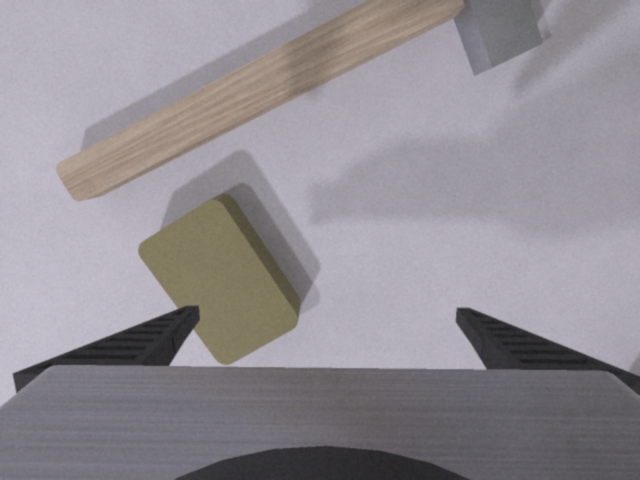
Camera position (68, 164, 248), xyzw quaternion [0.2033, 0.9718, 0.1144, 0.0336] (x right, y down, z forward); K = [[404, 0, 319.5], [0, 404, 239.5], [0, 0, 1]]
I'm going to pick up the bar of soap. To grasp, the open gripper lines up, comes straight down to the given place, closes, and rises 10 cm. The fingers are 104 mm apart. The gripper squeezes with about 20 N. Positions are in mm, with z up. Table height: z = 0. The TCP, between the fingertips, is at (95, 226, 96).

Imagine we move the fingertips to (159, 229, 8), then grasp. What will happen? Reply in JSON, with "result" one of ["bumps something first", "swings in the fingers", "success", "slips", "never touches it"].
{"result": "success"}

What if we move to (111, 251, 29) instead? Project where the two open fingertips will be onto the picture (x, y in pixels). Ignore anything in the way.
(231, 311) and (409, 313)

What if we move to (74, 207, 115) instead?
(212, 267) and (514, 269)
